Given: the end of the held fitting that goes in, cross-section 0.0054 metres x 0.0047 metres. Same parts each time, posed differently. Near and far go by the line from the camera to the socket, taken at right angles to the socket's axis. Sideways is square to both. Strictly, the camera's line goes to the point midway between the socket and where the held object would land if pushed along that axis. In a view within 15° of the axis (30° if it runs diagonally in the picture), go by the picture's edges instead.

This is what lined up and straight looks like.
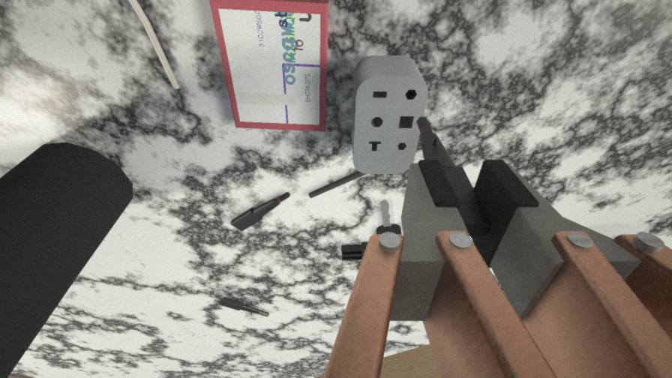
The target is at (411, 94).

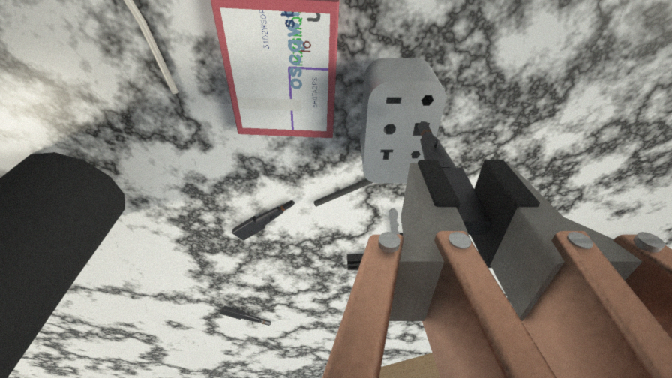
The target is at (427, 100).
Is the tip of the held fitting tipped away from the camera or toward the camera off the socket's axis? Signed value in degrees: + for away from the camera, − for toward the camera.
3.1
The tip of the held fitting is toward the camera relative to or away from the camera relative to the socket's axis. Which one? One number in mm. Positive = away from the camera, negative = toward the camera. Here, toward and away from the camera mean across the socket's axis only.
2.5
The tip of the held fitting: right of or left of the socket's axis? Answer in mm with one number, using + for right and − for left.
-6.5
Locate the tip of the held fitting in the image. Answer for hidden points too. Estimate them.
(422, 124)

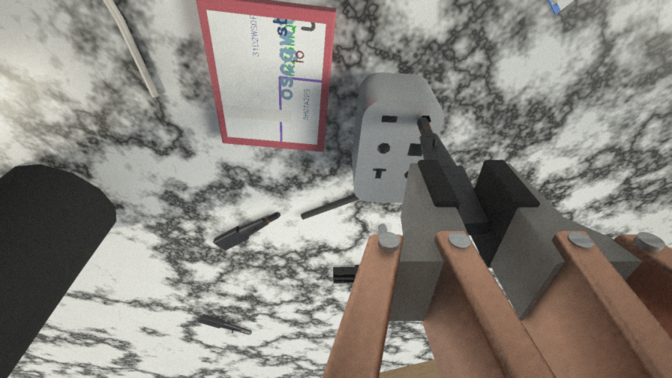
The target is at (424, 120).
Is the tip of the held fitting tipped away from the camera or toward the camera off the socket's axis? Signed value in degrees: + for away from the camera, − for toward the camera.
0.5
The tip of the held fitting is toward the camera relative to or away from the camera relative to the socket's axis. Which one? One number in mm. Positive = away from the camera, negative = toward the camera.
-1.0
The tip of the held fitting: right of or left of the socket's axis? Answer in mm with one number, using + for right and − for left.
-1.1
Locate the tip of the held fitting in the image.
(421, 120)

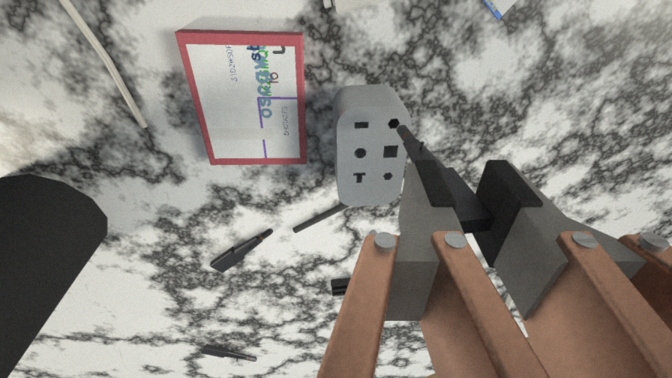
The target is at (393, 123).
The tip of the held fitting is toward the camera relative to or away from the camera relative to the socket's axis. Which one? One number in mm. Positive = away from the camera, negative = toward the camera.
-2.5
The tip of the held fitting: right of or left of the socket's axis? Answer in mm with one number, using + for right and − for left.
1.9
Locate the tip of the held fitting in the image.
(400, 128)

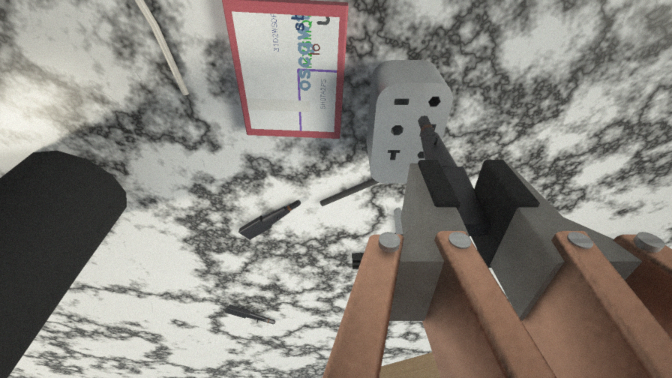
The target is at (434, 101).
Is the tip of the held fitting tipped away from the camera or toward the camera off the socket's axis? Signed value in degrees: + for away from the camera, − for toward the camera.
-0.2
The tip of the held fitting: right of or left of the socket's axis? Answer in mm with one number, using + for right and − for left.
-7.9
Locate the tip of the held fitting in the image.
(422, 118)
